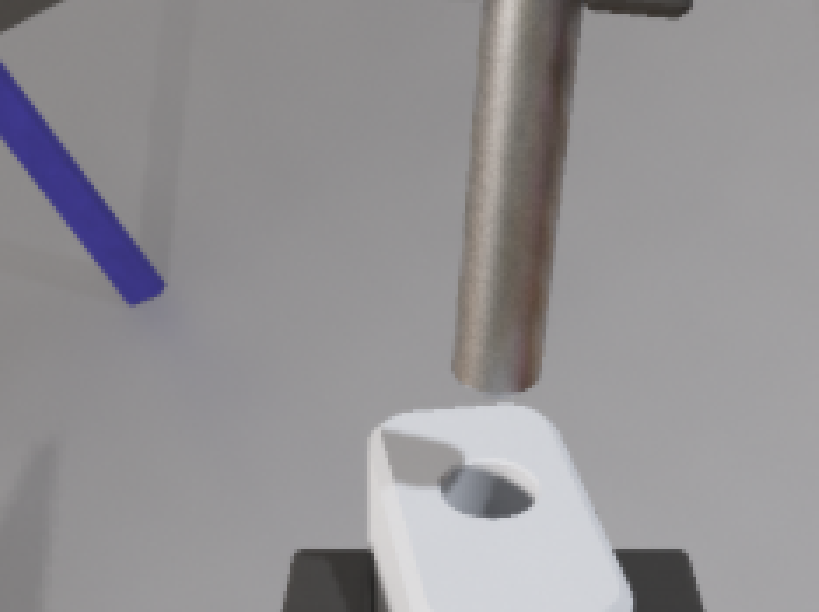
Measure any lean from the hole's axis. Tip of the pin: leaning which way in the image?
Left
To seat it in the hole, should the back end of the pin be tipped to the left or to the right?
left
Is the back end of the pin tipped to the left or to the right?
right
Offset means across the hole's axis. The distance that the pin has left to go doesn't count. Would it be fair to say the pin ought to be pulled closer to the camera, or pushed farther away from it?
pulled
